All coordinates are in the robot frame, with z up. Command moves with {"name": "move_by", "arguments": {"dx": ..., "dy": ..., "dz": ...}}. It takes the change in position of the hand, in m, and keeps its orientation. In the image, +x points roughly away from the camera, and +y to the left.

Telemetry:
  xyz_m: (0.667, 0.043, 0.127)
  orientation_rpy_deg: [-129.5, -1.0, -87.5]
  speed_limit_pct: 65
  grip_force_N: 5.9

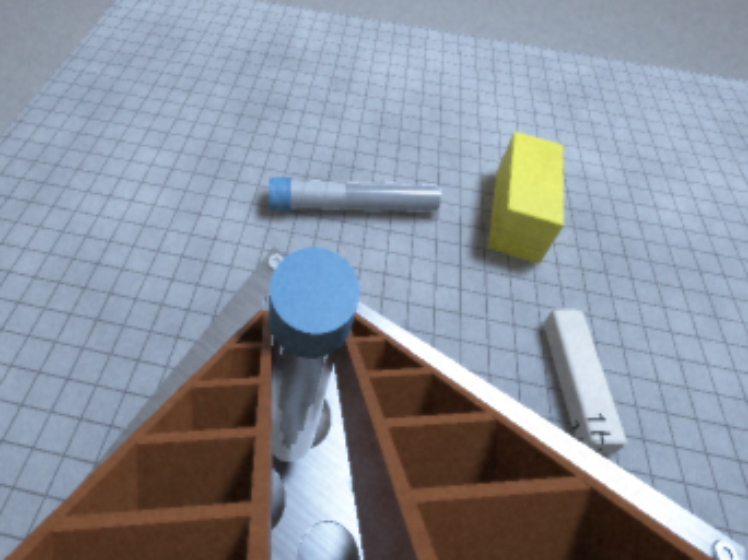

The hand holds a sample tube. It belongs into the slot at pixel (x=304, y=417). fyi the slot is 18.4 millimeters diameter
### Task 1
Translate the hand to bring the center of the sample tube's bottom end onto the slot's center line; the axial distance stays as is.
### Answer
{"name": "move_by", "arguments": {"dx": 0.009, "dy": -0.005, "dz": 0.000}}
